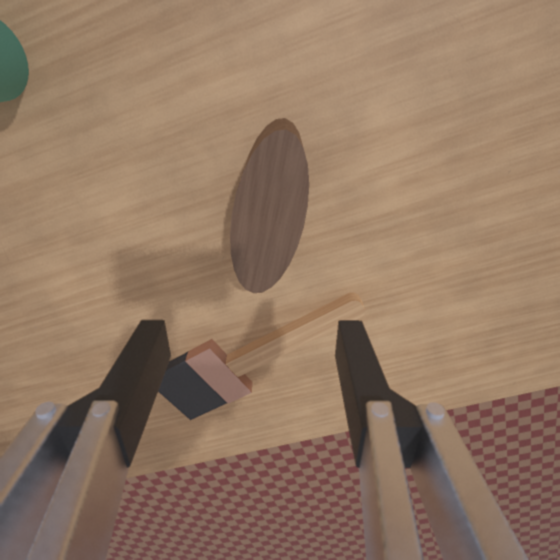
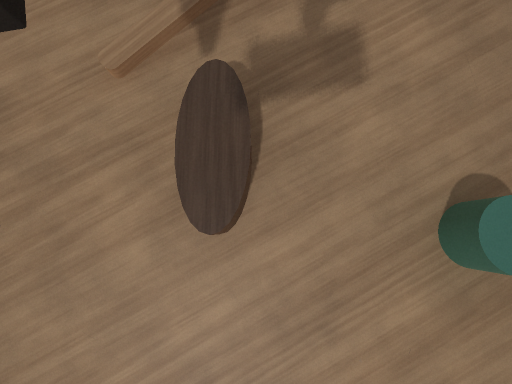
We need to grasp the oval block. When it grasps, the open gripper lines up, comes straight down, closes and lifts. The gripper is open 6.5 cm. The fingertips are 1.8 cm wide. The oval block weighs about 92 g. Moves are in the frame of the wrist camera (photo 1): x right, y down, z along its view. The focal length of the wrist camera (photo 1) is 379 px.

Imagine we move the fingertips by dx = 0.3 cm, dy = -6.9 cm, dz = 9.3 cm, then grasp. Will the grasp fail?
No.

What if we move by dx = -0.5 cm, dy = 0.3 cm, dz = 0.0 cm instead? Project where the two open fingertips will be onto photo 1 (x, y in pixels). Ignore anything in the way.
(154, 345) and (322, 346)

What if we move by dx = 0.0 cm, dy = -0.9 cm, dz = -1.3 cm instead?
(157, 317) and (341, 317)
